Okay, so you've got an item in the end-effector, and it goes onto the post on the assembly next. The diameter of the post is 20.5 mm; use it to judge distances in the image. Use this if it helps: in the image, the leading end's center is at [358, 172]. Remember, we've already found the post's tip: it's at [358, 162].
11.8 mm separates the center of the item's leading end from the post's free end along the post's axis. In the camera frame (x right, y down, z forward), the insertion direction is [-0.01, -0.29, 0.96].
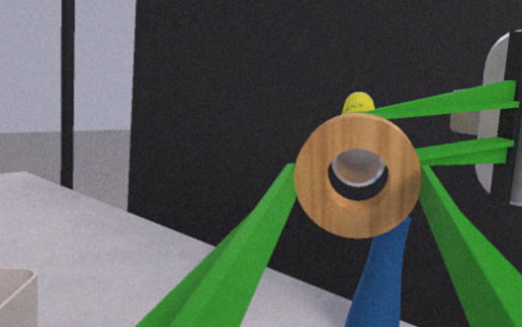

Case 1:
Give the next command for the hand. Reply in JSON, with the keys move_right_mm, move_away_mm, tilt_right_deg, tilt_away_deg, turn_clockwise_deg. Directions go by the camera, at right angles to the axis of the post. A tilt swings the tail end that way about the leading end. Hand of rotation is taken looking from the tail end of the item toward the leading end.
{"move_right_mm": 0.0, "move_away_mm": -0.2, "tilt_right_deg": 0, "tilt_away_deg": 0, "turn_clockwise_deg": 0}
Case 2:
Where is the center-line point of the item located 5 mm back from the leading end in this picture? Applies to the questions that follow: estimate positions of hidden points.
[358, 177]
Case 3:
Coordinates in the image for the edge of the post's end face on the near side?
[358, 141]
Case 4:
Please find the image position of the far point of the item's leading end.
[357, 227]
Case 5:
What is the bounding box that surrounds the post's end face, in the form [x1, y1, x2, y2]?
[336, 141, 380, 183]
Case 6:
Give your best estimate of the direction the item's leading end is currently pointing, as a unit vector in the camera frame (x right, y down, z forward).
[0.00, -0.29, 0.96]
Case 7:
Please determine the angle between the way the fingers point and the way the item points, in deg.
0 deg
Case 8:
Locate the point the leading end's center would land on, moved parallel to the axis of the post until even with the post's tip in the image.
[358, 163]
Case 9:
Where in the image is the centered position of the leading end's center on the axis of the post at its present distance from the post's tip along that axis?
[358, 171]
